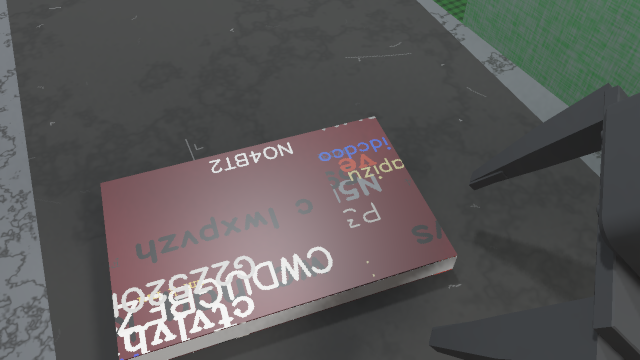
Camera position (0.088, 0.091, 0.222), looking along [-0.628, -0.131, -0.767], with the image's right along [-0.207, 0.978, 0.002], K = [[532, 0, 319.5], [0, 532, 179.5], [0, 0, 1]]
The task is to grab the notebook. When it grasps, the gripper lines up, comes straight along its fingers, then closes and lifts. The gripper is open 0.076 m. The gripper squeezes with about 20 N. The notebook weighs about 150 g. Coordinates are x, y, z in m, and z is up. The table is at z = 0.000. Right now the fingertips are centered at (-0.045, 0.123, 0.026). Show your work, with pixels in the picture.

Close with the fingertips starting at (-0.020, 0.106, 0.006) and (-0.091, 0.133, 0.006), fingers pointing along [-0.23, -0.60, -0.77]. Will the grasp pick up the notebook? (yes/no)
Open fingertips: (403, 316) and (470, 200)
Their height above the table: 0.006 m
Way in: clear.
The fingers overlap it by 0.009 m from their tips.
They meet a corner or a slope.
That's too steep for friction to hold.
Answer: no
